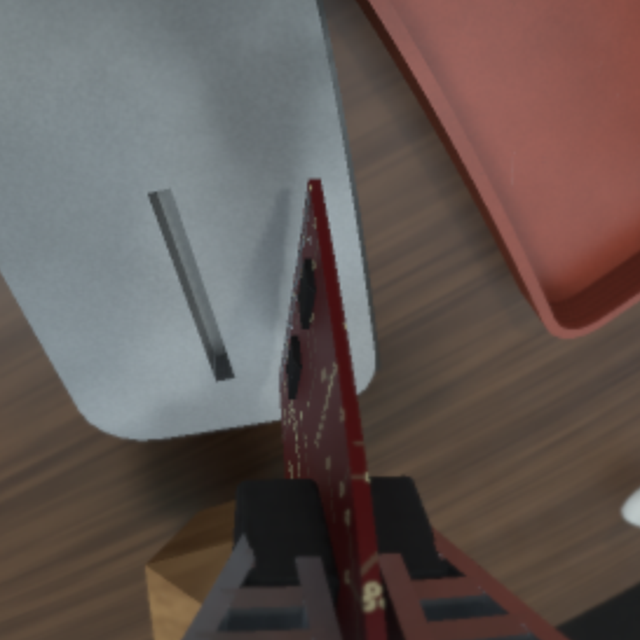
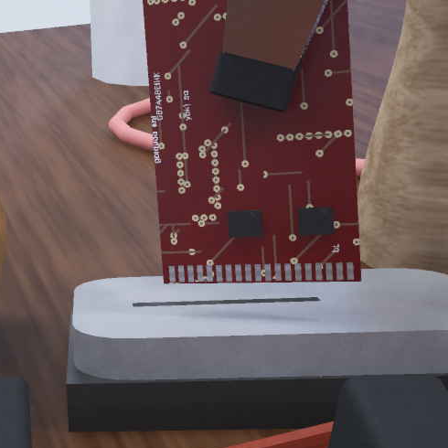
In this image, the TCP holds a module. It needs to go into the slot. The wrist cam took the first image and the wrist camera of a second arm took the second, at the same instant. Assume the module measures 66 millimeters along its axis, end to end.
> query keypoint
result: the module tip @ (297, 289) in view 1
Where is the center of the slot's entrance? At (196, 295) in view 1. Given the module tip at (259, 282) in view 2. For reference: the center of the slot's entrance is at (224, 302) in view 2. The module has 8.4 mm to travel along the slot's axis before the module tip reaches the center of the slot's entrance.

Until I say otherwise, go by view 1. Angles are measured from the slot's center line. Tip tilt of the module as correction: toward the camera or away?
As correction, the tip should be tilted 2° away from the camera.

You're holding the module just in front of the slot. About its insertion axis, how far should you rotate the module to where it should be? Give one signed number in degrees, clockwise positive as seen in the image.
-16°

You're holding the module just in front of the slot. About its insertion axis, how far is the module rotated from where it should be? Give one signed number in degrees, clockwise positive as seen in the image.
+16°
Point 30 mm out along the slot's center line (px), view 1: (198, 450)
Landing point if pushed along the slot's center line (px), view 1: (291, 252)
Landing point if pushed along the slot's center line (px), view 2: (259, 320)
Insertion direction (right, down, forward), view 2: [0.06, 0.99, 0.15]

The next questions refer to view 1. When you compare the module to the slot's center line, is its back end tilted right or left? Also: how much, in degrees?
1° left

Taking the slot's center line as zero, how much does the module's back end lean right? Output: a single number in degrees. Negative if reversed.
-1
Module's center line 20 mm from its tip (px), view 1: (309, 401)
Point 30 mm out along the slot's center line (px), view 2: (221, 172)

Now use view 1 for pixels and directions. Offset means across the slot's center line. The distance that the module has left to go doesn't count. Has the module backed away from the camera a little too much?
No
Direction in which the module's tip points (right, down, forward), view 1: [0.04, -0.75, 0.66]

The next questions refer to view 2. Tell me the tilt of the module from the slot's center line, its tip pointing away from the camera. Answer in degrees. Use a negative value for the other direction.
-1

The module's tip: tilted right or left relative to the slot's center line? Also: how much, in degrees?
2° right

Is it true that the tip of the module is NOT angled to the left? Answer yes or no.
yes
